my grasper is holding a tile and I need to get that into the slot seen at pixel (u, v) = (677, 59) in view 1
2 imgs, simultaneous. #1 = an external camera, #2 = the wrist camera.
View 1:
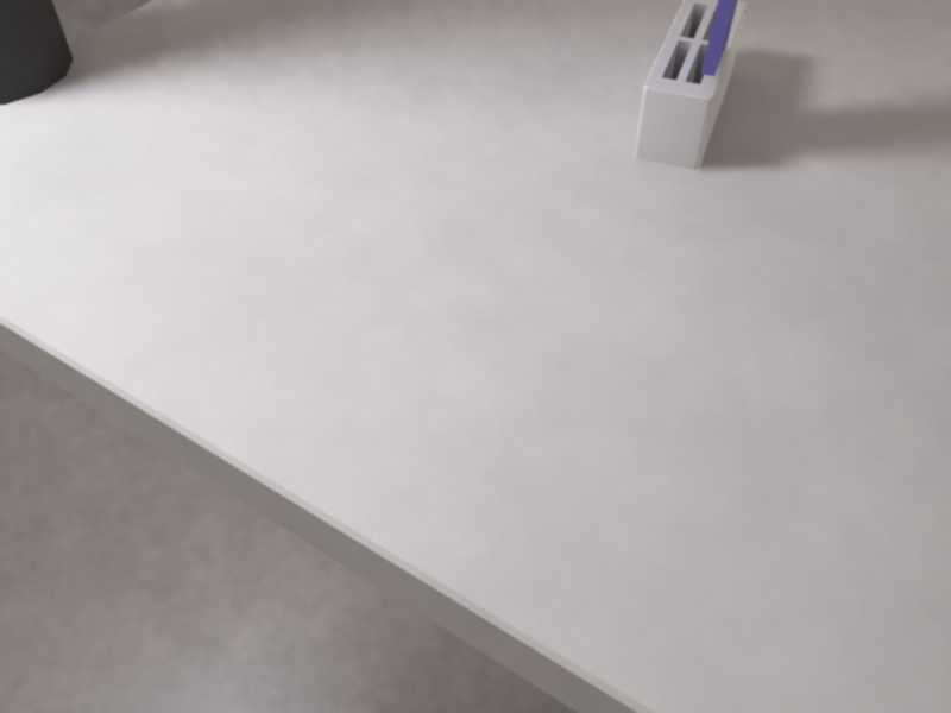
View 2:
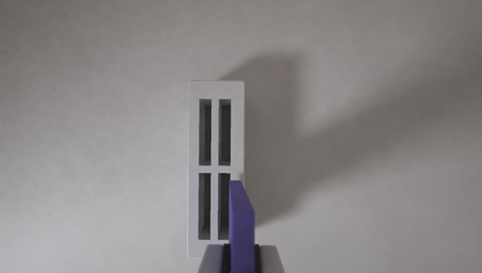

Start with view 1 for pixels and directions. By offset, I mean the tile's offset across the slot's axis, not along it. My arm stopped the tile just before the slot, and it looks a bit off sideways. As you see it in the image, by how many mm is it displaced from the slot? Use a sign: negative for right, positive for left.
-17 mm
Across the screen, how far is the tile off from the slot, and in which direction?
17 mm to the right
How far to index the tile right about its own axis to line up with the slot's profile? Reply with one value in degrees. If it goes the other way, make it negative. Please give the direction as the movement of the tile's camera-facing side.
0
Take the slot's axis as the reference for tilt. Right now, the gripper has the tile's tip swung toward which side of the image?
Left
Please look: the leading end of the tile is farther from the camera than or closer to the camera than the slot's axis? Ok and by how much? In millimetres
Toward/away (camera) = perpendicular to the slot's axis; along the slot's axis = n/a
closer, 5 mm
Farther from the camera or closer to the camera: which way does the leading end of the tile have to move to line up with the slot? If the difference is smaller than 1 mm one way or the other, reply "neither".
farther
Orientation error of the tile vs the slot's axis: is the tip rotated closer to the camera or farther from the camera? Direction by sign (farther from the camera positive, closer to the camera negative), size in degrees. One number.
-2
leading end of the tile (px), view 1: [714, 57]
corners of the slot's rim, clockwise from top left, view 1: [678, 40], [692, 42], [676, 80], [661, 77]
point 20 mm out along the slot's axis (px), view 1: [684, 20]
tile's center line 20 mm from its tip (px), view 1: [724, 16]
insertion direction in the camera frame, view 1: [0.01, 0.68, 0.74]
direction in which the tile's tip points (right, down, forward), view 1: [-0.04, 0.70, 0.71]
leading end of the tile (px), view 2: [234, 214]
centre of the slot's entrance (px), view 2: [204, 206]
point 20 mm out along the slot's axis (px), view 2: [199, 216]
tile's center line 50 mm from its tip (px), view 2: [238, 247]
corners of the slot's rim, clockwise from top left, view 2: [198, 172], [211, 172], [210, 239], [198, 239]
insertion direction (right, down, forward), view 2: [0.00, 0.00, 1.00]
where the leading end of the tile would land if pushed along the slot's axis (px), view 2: [234, 211]
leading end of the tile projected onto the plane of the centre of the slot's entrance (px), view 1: [712, 68]
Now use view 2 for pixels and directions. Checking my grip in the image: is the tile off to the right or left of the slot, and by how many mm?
Right, 18 mm
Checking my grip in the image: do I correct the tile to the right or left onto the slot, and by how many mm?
Left, 18 mm
